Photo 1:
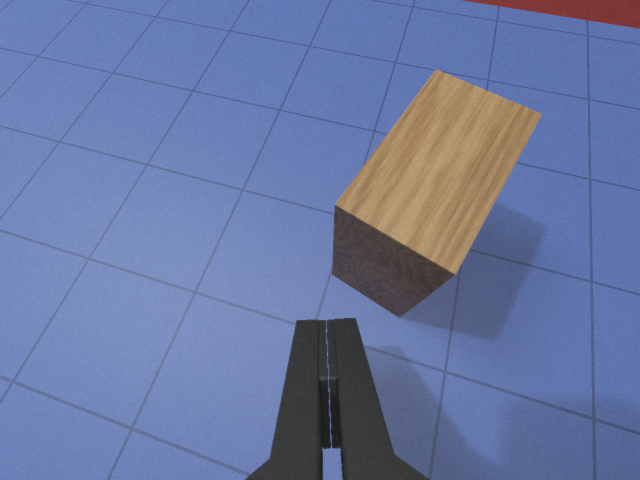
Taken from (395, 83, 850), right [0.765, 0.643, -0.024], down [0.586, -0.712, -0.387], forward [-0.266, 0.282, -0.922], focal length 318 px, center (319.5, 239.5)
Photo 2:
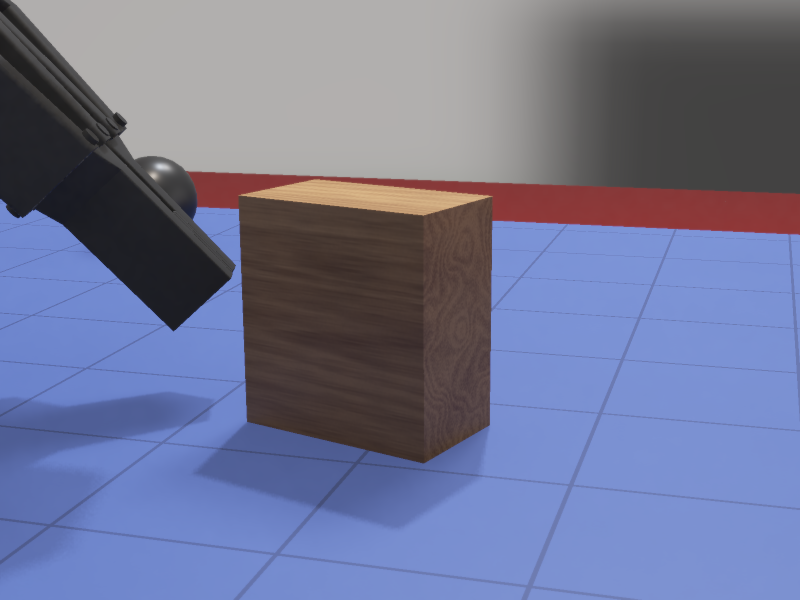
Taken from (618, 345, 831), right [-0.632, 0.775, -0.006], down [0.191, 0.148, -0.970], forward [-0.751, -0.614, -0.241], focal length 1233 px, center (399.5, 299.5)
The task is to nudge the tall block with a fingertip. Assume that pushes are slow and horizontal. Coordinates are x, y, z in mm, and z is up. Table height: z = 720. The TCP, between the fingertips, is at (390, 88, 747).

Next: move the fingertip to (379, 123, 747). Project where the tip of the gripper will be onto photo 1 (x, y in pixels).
(366, 245)

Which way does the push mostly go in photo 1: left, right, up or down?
up

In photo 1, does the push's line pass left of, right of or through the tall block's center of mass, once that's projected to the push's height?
Left of it

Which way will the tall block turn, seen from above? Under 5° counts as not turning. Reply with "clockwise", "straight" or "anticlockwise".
clockwise

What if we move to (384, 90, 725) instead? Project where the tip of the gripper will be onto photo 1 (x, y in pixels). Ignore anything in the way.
(317, 338)

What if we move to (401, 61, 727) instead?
(300, 441)
